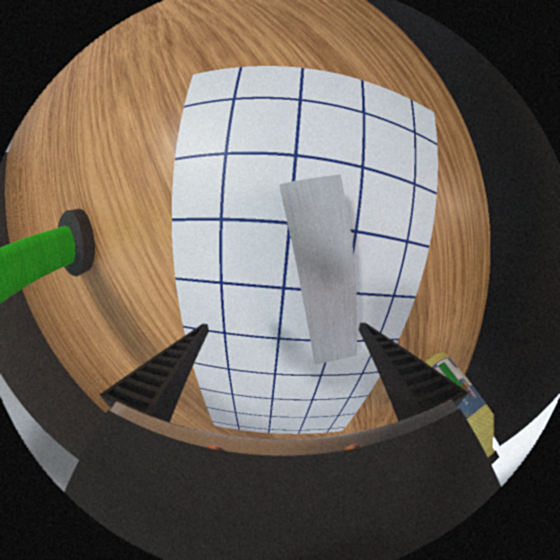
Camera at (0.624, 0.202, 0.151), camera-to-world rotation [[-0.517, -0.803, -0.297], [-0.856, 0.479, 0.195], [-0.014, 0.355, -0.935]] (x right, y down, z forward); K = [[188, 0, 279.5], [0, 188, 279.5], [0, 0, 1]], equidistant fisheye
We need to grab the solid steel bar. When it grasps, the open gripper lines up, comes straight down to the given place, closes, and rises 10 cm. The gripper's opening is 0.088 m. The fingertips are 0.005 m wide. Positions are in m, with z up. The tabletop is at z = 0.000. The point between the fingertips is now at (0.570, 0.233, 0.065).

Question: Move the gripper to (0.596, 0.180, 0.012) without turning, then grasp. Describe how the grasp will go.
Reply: It swings in the fingers, since they grip too far from its center of mass.

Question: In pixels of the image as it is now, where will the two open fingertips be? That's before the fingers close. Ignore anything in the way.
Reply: (266, 229) and (378, 232)

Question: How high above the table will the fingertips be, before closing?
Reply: 0.012 m

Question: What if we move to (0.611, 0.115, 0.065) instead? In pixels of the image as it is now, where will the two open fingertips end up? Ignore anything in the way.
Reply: (361, 150) and (471, 186)

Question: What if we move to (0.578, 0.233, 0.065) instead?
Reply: (200, 318) and (355, 317)

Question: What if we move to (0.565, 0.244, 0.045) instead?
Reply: (211, 322) and (336, 322)

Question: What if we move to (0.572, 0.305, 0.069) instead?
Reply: (146, 359) and (254, 374)

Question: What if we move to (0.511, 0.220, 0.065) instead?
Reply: (278, 380) and (392, 368)

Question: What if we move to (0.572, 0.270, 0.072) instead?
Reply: (167, 350) and (303, 359)
